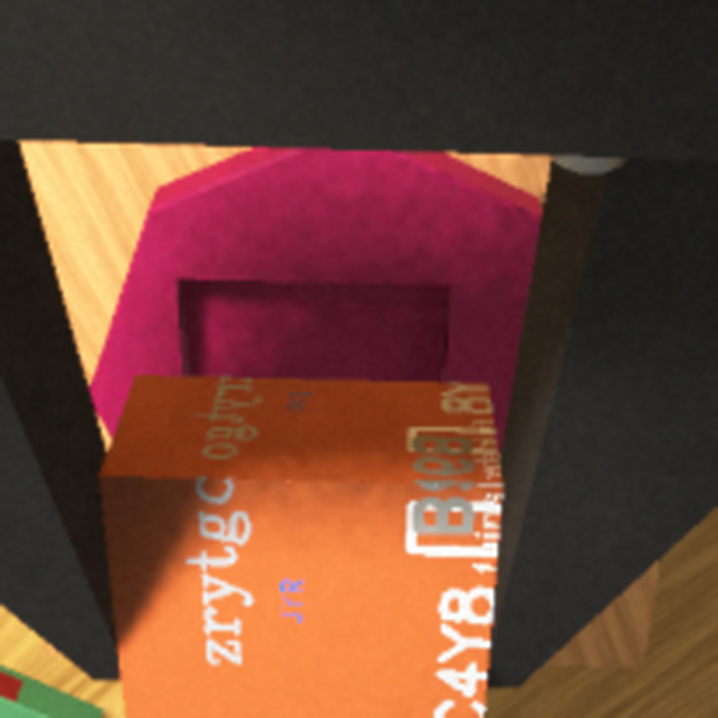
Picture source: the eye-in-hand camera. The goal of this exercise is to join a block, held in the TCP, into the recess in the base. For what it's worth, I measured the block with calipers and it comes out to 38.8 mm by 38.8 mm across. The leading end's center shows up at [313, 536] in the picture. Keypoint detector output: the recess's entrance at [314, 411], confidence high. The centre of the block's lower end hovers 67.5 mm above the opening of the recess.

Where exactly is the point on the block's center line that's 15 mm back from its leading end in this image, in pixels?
[307, 602]
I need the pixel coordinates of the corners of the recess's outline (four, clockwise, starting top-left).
[176, 278], [450, 285], [438, 530], [192, 524]
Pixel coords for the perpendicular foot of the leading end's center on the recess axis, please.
[294, 636]
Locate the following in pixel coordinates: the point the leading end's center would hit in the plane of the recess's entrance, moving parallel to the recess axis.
[329, 327]
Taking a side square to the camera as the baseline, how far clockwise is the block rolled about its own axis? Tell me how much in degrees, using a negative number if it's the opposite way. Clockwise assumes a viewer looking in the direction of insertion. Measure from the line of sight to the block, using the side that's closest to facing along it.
-4.8
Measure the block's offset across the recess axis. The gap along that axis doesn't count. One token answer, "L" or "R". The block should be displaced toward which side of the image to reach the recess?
L
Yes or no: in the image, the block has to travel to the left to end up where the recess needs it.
Yes
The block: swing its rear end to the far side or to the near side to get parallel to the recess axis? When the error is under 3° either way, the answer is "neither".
neither
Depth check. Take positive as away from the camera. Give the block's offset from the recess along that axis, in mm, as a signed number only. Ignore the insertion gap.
-14.2
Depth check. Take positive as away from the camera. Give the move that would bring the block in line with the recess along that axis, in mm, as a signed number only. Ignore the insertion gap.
+14.2
